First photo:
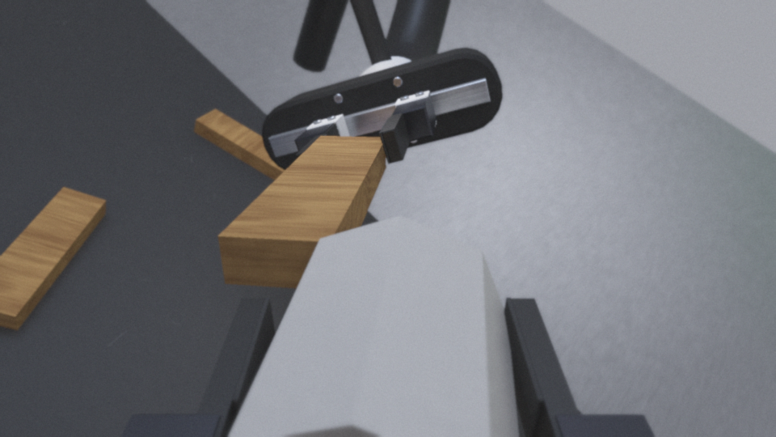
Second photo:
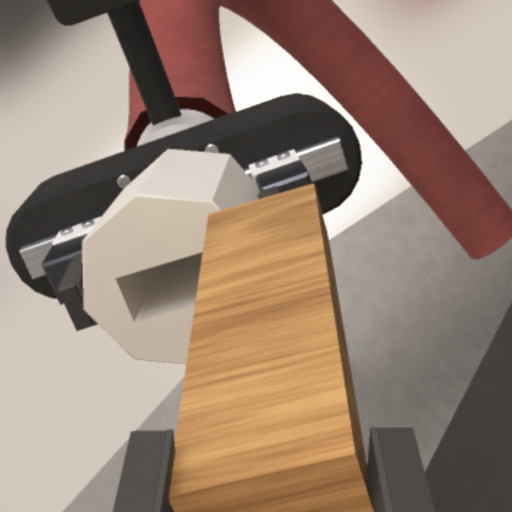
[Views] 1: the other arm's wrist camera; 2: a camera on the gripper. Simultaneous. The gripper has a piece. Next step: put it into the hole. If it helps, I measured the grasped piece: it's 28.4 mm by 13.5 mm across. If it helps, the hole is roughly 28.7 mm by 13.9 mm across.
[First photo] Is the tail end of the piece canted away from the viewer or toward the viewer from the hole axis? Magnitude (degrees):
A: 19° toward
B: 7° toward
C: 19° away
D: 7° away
D
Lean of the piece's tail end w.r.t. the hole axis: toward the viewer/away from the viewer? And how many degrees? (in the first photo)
away, 7°
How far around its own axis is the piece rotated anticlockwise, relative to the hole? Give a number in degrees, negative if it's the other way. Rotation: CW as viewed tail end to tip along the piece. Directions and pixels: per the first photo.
-1
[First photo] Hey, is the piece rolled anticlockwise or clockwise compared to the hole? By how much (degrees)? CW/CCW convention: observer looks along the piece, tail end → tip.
clockwise, 1°
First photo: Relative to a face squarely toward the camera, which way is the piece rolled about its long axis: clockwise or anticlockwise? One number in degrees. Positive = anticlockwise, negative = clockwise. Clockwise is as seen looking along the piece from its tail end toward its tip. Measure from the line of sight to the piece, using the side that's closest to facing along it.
-35
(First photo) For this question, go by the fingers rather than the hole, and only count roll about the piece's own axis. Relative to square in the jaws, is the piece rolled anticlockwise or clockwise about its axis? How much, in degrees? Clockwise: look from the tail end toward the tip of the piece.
anticlockwise, 16°
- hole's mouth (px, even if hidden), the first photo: (398, 308)
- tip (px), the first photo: (275, 263)
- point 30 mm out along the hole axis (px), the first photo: (409, 243)
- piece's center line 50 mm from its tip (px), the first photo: (324, 194)
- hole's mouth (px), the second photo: (172, 286)
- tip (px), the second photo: (268, 222)
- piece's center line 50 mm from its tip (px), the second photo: (269, 322)
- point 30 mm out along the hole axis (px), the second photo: (153, 333)
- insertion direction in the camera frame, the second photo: [0.05, -0.43, 0.90]
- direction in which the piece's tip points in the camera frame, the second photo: [0.01, -0.53, 0.85]
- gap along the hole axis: 1 mm
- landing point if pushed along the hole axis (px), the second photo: (268, 220)
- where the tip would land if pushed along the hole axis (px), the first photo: (274, 266)
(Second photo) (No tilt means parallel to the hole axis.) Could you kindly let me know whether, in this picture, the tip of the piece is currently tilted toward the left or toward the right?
The tip is tilted toward the left.
